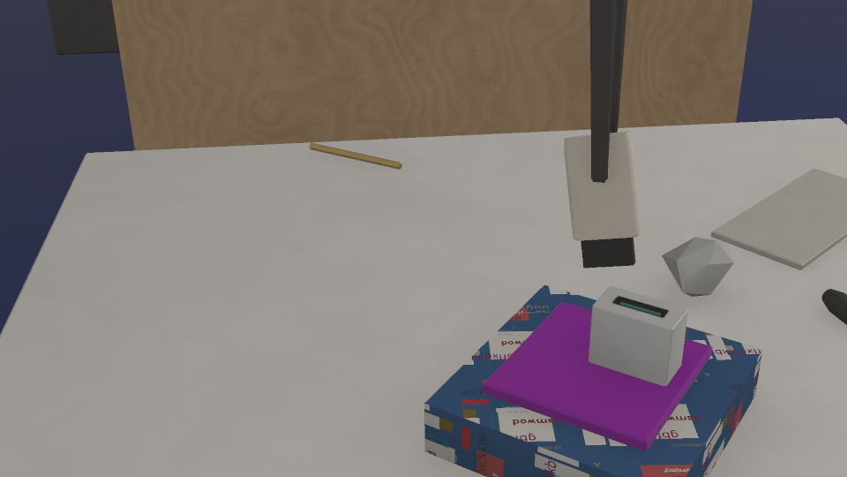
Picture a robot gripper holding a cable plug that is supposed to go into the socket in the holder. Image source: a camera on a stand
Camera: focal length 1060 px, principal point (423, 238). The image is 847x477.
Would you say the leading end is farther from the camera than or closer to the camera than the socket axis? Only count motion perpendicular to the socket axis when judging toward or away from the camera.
farther

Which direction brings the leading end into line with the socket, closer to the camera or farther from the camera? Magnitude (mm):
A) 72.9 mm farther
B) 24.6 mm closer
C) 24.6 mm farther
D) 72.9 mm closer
B

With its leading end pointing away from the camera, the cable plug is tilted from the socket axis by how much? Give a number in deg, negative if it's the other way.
-19

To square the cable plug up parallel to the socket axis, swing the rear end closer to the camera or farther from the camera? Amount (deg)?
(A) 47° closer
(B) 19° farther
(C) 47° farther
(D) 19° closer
D

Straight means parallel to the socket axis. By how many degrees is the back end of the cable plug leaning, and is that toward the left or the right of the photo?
10°, toward the left.

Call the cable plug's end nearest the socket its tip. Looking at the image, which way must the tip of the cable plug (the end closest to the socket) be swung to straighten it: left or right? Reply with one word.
left

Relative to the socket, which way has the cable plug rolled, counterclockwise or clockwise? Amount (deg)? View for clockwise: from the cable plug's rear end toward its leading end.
counterclockwise, 13°

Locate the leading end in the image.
(609, 265)

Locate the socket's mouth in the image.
(640, 306)

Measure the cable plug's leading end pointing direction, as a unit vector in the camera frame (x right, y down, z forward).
[0.12, 0.98, 0.14]

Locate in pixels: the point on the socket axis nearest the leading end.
(640, 300)

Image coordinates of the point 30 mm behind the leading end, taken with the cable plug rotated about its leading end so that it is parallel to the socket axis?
(614, 199)
